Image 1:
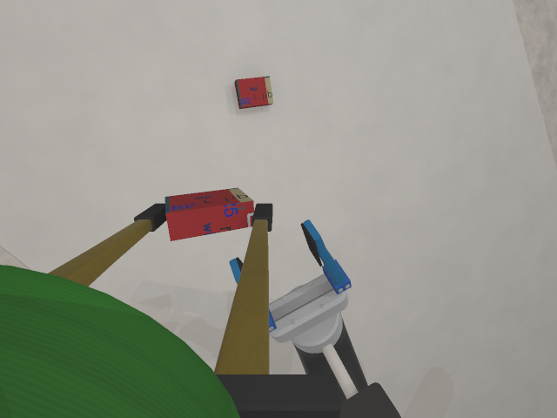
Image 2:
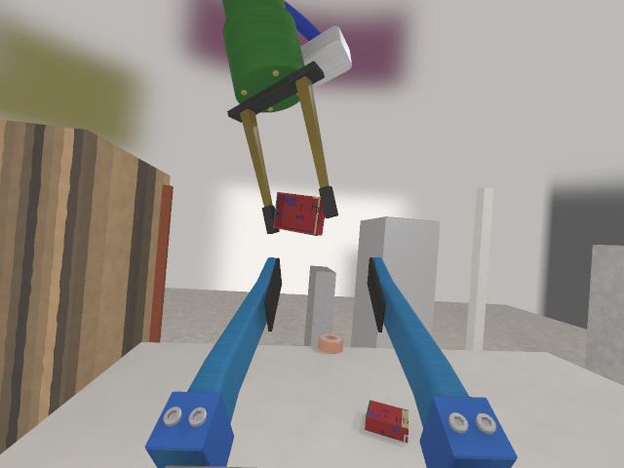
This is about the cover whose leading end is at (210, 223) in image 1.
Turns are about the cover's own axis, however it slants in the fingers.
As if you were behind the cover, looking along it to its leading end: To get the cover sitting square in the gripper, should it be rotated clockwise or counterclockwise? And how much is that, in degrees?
Clockwise, 22 deg
